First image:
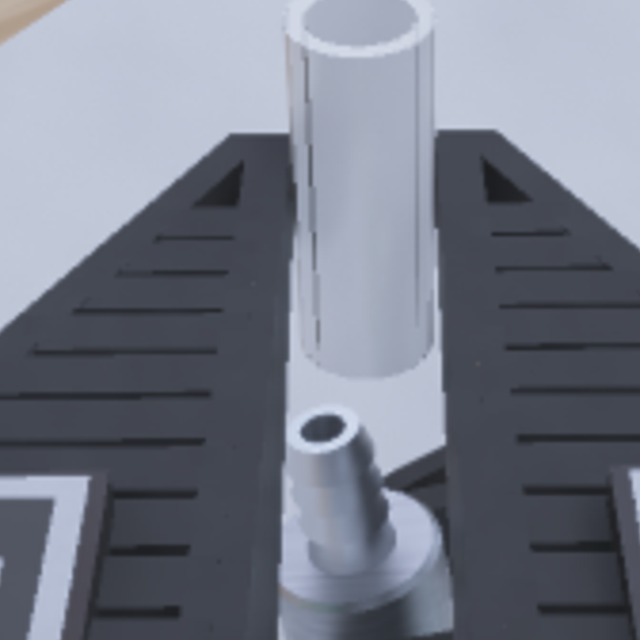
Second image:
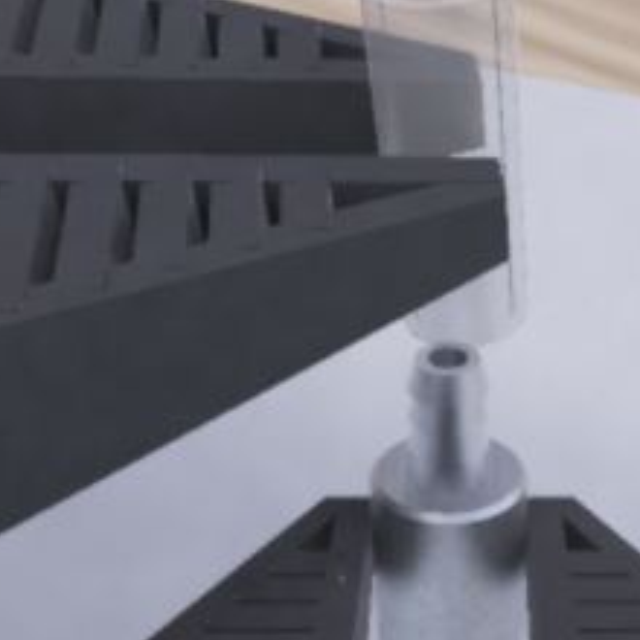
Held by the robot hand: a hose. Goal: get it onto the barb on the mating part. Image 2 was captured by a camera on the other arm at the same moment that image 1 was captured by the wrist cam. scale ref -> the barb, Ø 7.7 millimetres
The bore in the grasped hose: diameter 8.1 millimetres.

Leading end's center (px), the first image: (367, 337)
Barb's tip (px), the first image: (322, 428)
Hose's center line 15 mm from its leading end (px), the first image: (363, 182)
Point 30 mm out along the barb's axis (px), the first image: (242, 106)
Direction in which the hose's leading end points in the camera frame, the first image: [0.03, 0.84, 0.55]
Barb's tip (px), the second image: (447, 357)
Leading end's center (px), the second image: (465, 310)
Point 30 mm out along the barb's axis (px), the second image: (444, 18)
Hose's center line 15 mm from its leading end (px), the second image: (451, 153)
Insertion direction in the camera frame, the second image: [0.00, 0.81, 0.59]
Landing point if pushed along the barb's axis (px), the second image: (465, 386)
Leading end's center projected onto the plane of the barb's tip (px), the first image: (384, 411)

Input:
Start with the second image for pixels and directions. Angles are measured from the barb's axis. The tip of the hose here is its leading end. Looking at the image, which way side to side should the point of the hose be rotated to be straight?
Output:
Left

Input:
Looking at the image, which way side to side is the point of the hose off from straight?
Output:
Right

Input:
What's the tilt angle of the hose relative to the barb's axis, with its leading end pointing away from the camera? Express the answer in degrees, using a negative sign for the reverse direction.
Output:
10

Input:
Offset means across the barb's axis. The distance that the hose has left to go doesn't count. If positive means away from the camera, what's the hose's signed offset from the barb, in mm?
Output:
-5 mm

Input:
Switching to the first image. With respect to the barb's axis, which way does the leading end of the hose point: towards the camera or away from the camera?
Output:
Away
